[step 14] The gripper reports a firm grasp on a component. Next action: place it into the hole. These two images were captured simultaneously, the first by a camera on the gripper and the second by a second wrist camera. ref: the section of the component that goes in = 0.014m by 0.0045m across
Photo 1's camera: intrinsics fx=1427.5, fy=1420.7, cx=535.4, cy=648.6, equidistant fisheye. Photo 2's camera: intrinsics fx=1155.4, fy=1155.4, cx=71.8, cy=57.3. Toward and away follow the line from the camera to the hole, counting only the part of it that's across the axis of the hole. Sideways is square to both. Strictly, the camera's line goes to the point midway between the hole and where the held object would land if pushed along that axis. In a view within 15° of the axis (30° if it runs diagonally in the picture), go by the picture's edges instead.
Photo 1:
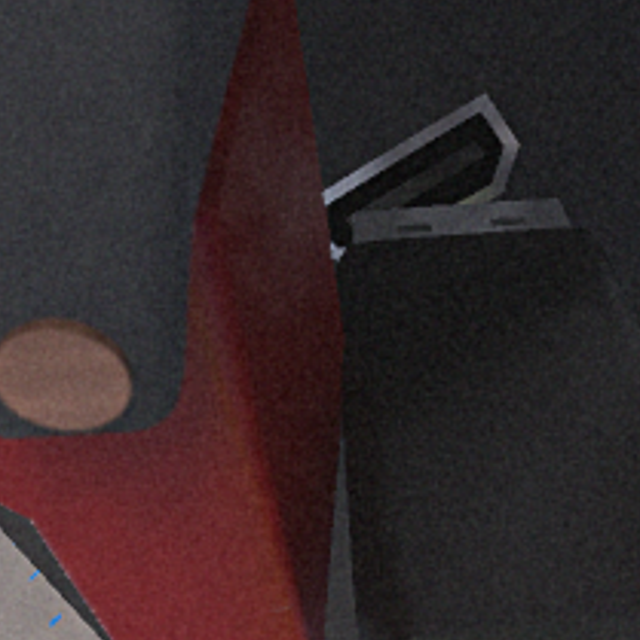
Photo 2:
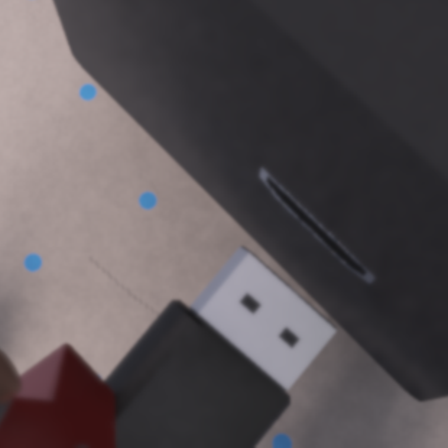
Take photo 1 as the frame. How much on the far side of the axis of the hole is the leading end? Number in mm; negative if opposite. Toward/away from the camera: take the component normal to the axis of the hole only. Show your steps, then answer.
Photo 1: leading end at (456, 233), hole at (414, 190)
Photo 2: leading end at (286, 284), hole at (314, 226)
Let g be the gap along the axis, d the offset away from photo 1's camera, and s the offset to the right in photo 1
s ≈ 3.4 mm
In photo 1 it looks 2.4 mm out along the axis: 0.31 g + 0.95 d - 0.05 s = 2.4
In photo 2 it looks 6.7 mm out along the axis: 0.98 g + 0.15 d + 0.11 s = 6.7
Solving: g = 6.4 mm, d = 0.6 mm
Answer: 0.6
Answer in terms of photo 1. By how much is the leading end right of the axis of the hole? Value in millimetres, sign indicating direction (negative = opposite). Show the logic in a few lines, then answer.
Leading end at (456, 233), hole at (414, 190)
Gap along the axis ≈ 6.3 mm
Pushed straight in, it lands at (459, 205)
Its miss has a component of 47.0 px right
Scale that way ≈ 13.82 px/mm
Offset = 47.0 / 13.82 = 3.4 mm
Answer: 3.4
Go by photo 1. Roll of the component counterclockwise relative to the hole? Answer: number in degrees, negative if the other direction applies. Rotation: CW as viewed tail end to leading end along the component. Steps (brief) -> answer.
Across its leading end, its midline runs from (354, 242) to (557, 227)
Matched to the hole, that would run from (371, 287) to (543, 180)
So it's rolled about 30° clockwise
Answer: -30
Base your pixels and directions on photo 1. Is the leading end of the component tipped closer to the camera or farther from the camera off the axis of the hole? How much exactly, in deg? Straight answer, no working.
0 degrees
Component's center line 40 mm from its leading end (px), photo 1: (541, 553)
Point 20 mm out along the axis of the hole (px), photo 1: (394, 290)
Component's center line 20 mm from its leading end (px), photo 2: (169, 425)
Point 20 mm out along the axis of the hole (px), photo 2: (184, 355)
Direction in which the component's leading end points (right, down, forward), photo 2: [0.65, -0.75, 0.08]
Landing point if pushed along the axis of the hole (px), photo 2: (326, 245)
